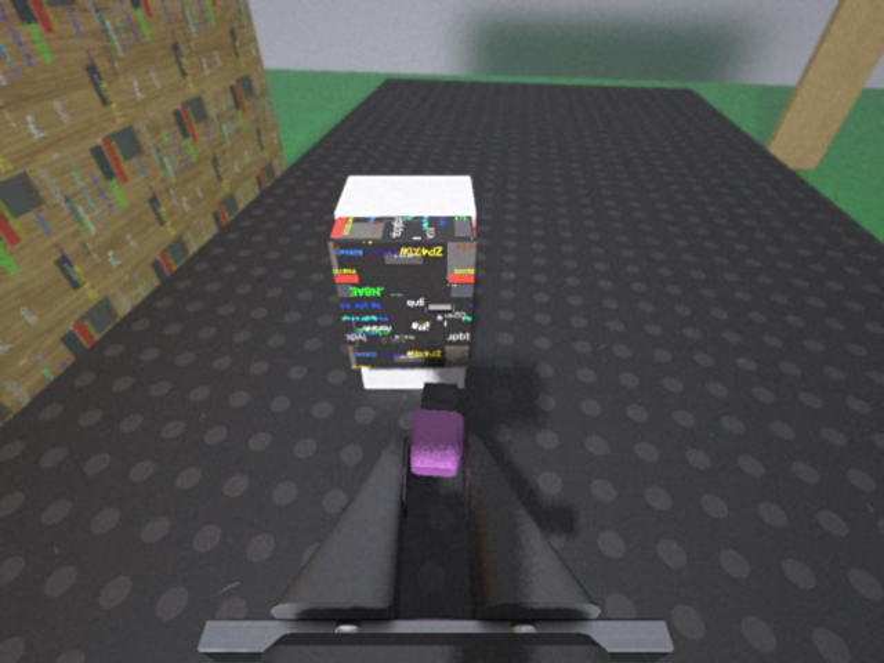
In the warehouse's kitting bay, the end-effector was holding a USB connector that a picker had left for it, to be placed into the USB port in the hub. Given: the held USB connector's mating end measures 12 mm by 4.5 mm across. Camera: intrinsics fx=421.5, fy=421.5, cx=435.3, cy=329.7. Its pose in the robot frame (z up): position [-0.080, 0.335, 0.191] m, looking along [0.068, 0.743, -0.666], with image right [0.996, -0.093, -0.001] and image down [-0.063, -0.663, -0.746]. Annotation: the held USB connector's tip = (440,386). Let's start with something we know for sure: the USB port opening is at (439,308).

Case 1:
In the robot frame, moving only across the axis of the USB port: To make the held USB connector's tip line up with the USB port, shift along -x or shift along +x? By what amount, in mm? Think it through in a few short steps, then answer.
Move right ≈ 0.0 mm, along [1.00, -0.09, 0.01]
Move to the far side ≈ 0.7 mm, along [0.01, 0.00, -1.00]
x: 0.0 × 1.0 + 0.7 × 0.01 = 0.0 mm
=> 0.0 mm
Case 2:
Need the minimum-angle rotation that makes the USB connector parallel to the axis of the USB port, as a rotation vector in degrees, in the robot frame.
[-6, 1, 4]
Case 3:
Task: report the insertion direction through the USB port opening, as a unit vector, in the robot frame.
[0.09, 1.00, 0.00]
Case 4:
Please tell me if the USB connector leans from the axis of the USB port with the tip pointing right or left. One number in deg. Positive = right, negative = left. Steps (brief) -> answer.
Tip at (440,386)
30 mm back along its center line: (434,468)
If it were straight, that would be at (441,463)
The difference has a component of 7.6 px left
At about 3.33 px/mm, that's 7.6 / 3.33 = 2.3 mm
Its back end leans asin(2.3 / 30) = 4° that way, so its tip points right
=> 4
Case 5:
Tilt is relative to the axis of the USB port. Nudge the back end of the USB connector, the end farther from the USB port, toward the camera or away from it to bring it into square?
Toward the camera
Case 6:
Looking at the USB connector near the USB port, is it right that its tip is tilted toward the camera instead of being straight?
Yes
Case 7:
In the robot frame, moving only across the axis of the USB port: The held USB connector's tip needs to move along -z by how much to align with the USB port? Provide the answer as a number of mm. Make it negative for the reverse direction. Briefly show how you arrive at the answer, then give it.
Move right ≈ 0.0 mm, along [1.00, -0.09, 0.01]
Move to the far side ≈ 0.7 mm, along [0.01, 0.00, -1.00]
z: 0.0 × 0.01 + 0.7 × -1.0 = -0.7 mm
=> 0.7
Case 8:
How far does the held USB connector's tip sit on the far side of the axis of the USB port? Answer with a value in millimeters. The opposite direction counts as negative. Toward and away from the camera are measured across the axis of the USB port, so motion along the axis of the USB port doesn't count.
-0.7
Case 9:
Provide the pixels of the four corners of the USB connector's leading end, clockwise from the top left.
(423,381), (458,383), (457,390), (423,388)
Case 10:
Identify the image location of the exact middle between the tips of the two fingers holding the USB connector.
(435,445)
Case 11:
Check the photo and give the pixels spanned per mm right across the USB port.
2.3
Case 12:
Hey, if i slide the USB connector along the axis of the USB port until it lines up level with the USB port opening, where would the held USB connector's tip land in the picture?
(439,306)
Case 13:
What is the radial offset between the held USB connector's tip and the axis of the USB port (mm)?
0.7 mm
